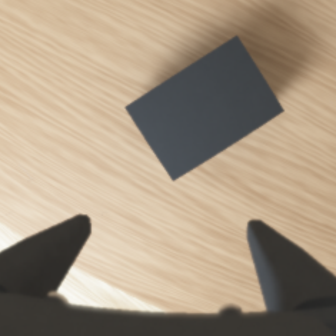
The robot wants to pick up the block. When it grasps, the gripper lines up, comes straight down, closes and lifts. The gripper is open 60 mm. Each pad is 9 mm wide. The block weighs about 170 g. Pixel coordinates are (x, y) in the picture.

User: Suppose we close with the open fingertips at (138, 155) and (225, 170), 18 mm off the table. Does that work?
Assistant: No.
